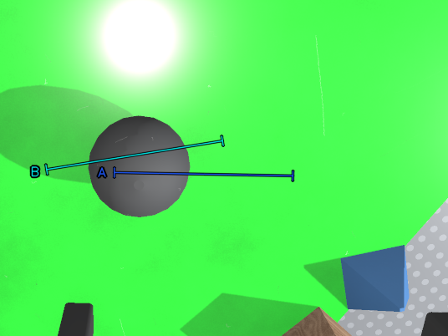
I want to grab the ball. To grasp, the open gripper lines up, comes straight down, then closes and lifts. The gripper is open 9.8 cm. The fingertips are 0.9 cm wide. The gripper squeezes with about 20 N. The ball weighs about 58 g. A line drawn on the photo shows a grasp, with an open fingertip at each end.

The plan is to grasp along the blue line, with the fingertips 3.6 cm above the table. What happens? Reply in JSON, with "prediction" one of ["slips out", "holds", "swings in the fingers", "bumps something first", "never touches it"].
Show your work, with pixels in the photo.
Open fingertips: (114, 172) and (292, 175)
Way in: a finger hits the ball at (111, 182).
Answer: {"prediction": "bumps something first"}
